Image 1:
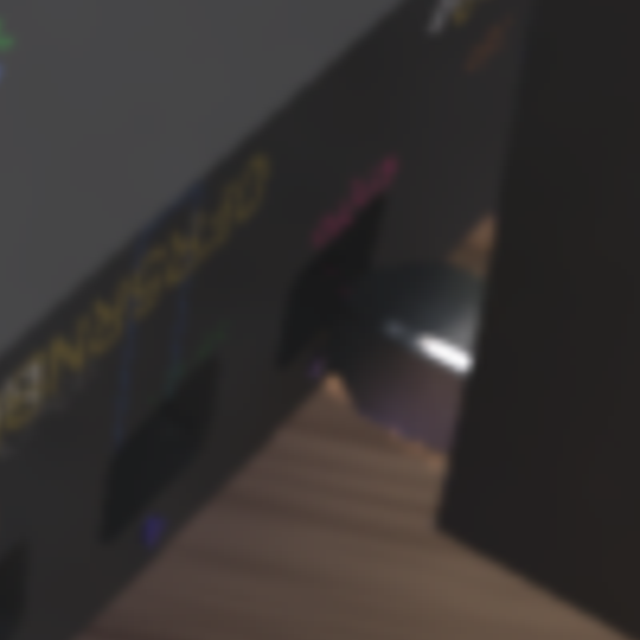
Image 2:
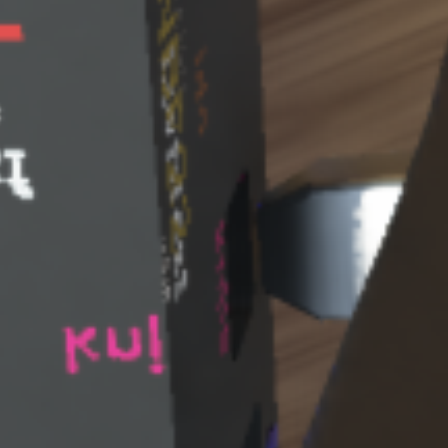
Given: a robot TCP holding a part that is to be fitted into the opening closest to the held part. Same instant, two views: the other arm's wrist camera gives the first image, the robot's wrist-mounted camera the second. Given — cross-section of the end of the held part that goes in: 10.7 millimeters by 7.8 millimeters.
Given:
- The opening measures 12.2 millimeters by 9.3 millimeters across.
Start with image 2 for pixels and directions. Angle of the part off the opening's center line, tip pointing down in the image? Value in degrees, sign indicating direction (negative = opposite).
4
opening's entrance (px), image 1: (331, 281)
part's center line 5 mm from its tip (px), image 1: (415, 342)
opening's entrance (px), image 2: (240, 262)
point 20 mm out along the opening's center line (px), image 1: (601, 421)
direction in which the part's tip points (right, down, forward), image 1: [-0.83, -0.46, 0.31]
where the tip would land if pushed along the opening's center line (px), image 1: (330, 300)
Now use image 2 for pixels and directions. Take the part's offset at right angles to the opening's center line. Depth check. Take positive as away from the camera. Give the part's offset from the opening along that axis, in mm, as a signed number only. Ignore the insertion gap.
+1.6
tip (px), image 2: (264, 242)
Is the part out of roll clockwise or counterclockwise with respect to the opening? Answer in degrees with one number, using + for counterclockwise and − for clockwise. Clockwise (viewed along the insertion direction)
-9
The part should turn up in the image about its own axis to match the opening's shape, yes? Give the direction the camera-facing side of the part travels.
no
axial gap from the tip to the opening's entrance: 1.4 mm
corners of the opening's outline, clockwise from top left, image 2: (247, 158), (255, 304), (232, 371), (223, 215)
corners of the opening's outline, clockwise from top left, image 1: (291, 277), (390, 182), (367, 285), (271, 381)
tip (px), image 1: (348, 310)
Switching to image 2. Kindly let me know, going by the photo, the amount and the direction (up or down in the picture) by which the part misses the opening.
Up, 1.5 mm
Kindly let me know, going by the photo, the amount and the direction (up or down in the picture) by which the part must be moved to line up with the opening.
Down, 1.5 mm
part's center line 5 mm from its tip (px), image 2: (331, 237)
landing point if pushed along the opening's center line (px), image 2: (245, 242)
